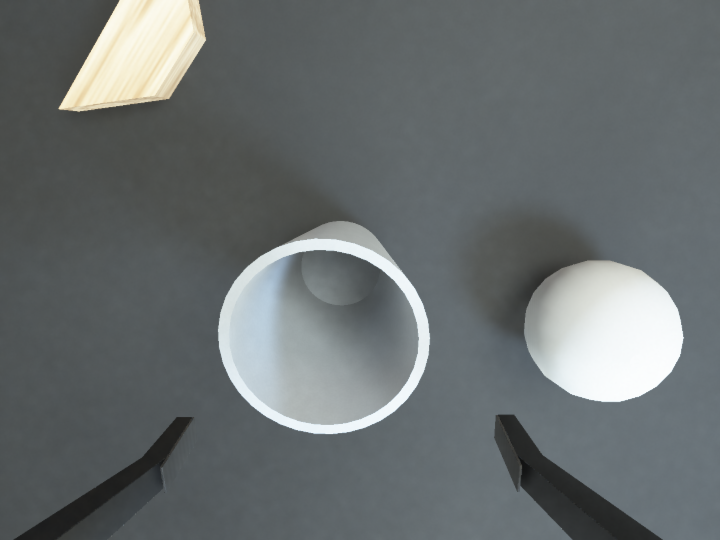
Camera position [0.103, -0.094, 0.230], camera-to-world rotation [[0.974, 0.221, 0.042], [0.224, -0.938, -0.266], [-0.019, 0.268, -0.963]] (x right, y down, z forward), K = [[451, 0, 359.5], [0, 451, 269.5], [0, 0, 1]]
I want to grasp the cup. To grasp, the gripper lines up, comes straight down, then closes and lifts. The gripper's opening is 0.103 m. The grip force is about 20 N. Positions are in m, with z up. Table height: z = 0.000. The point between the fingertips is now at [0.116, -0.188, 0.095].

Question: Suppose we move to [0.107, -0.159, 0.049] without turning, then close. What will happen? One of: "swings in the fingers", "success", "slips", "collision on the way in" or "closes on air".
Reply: success

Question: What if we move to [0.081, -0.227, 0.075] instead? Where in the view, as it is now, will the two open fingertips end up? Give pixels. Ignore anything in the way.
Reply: [117, 462] and [368, 460]

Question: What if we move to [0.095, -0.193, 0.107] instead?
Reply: [115, 453] and [437, 451]

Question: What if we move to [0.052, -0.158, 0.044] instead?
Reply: [102, 268] and [340, 264]

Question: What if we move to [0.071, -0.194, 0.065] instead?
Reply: [112, 375] and [364, 373]
